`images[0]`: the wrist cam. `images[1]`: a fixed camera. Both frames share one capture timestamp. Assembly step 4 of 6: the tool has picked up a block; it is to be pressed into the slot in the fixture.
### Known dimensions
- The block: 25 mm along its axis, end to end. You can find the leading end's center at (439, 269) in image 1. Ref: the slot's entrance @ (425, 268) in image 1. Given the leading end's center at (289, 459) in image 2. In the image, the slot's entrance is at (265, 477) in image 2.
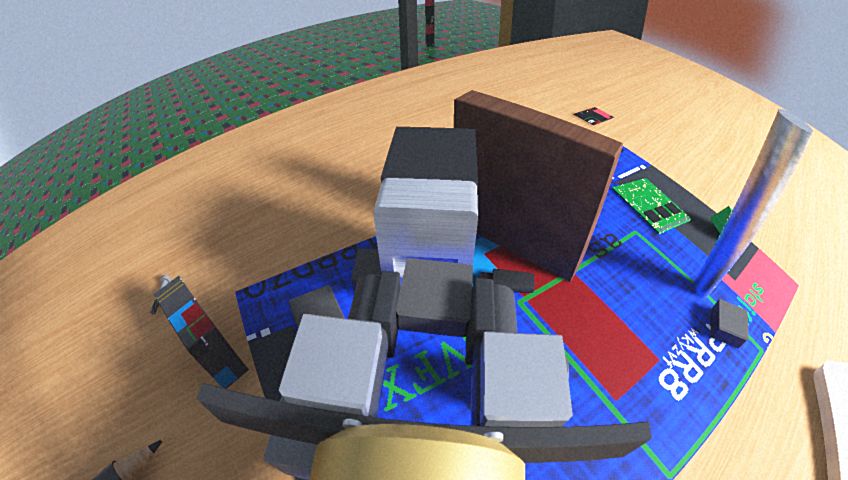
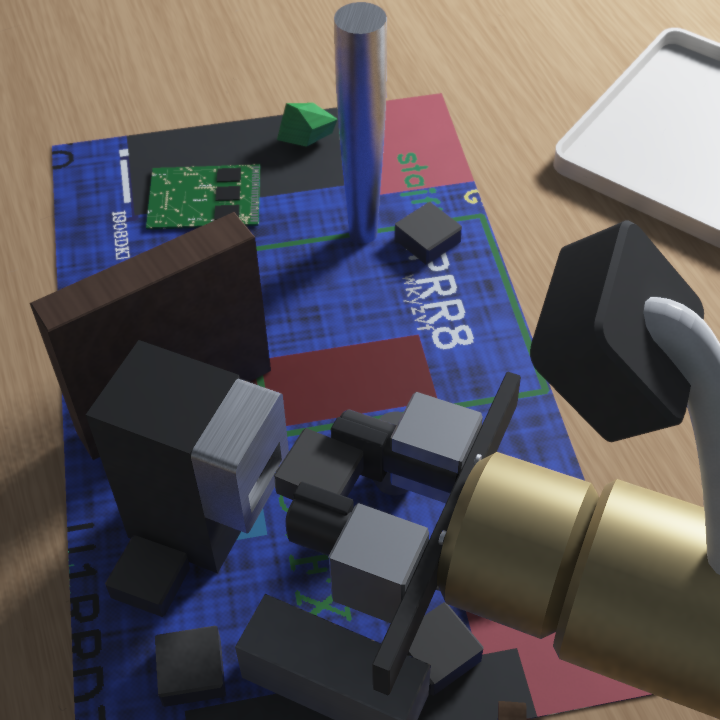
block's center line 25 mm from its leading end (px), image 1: (431, 326)
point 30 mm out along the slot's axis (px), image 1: (418, 332)
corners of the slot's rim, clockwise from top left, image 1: (392, 255), (458, 259), (456, 280), (394, 276)
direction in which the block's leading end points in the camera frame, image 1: [0.13, -0.70, 0.71]
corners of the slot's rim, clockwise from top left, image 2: (279, 441), (281, 460), (251, 513), (248, 495)
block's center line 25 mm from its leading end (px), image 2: (350, 484)
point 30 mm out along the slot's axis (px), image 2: (339, 504)
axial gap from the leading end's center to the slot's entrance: 7.4 mm
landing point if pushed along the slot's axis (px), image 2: (271, 452)
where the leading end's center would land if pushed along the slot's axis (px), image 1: (440, 255)
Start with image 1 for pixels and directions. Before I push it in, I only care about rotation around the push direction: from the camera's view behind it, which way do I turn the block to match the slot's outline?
Counterclockwise
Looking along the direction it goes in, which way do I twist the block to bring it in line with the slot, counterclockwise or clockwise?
Twist it 2° counterclockwise.
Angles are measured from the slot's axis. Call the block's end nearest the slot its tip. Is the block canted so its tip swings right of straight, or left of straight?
Right
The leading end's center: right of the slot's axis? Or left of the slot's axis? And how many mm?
right, 5.4 mm
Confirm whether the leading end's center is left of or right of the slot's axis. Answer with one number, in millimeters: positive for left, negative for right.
-5.4
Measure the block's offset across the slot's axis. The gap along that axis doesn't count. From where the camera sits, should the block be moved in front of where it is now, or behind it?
behind
